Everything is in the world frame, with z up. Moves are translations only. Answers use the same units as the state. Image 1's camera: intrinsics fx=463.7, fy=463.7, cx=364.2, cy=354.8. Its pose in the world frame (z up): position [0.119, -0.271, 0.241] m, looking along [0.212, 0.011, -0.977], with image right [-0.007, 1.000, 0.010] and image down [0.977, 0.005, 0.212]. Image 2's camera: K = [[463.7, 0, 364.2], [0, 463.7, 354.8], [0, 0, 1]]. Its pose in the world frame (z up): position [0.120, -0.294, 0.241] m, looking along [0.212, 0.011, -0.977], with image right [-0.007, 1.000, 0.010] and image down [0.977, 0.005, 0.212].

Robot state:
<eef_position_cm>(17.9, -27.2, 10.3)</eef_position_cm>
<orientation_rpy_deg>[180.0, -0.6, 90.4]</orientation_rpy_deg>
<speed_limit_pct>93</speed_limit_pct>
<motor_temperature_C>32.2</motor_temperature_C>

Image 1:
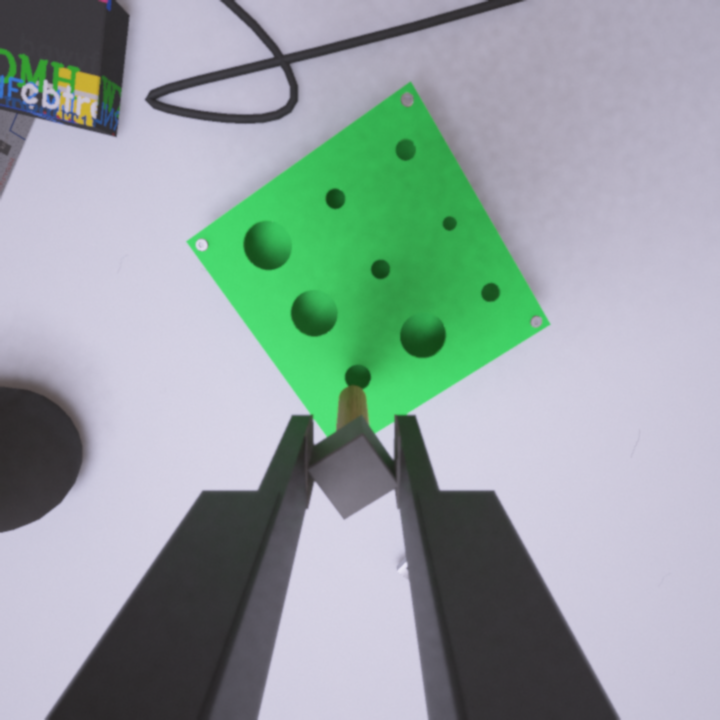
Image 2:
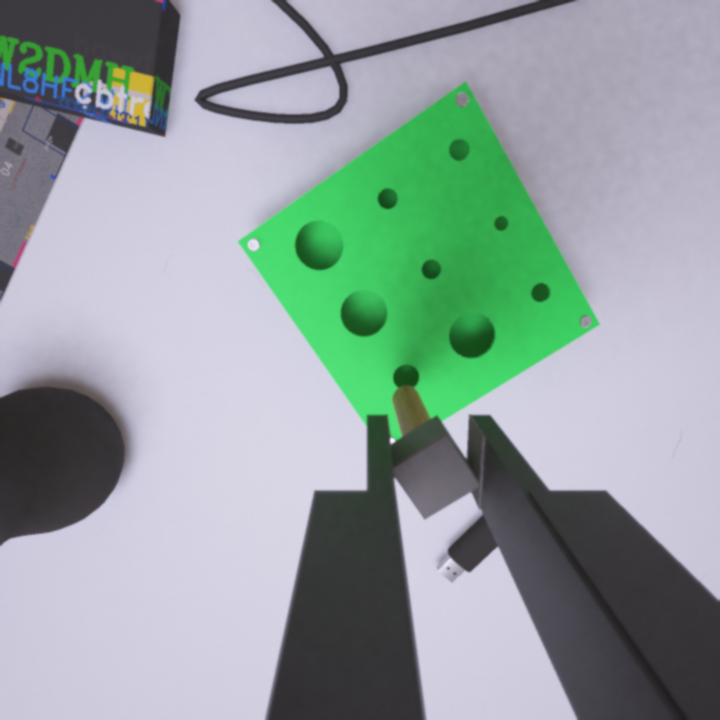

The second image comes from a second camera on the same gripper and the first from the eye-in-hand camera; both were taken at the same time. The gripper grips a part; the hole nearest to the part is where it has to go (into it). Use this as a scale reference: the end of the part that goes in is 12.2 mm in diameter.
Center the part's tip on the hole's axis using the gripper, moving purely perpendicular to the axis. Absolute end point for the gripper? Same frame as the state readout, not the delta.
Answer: (17.5, -27.0, 10.3)
